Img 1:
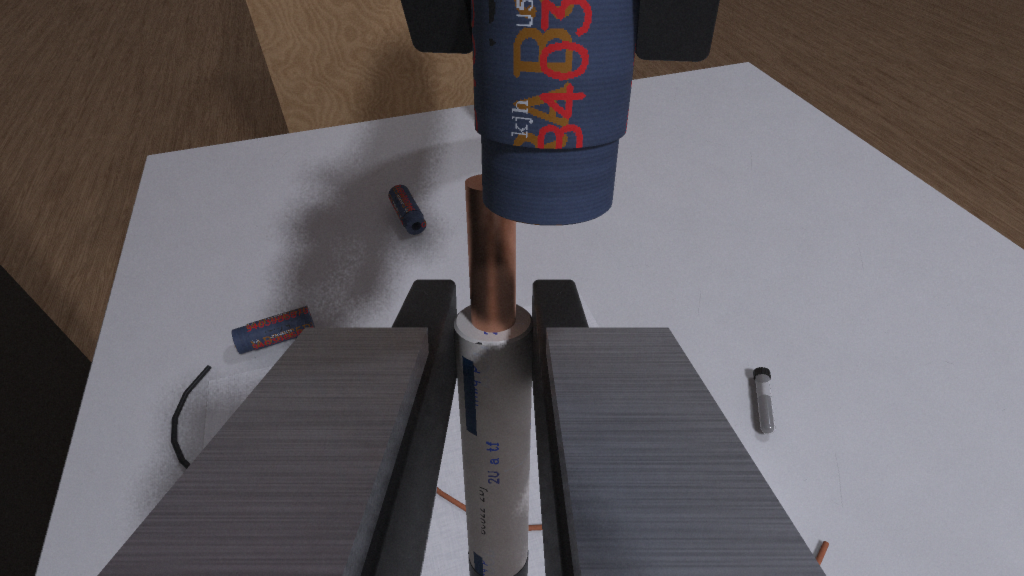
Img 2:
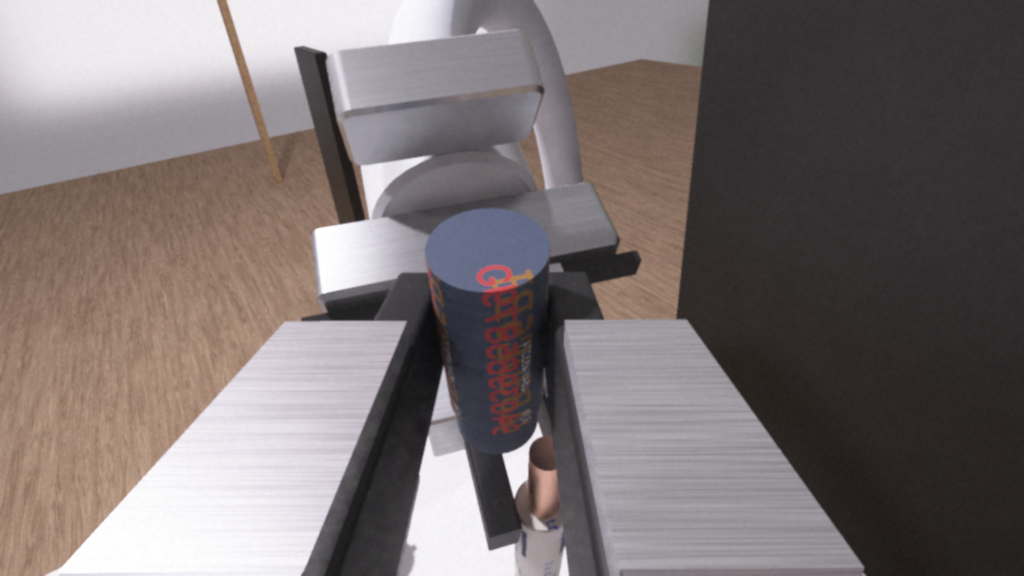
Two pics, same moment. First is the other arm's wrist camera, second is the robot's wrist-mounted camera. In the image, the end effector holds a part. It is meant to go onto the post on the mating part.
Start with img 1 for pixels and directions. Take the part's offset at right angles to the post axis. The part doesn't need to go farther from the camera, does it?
Yes, it does.
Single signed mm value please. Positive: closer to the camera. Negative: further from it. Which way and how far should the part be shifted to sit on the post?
-12.7
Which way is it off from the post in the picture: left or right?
Right
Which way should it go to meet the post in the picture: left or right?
Left
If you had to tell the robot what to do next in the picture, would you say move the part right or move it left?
I'd say move it left.
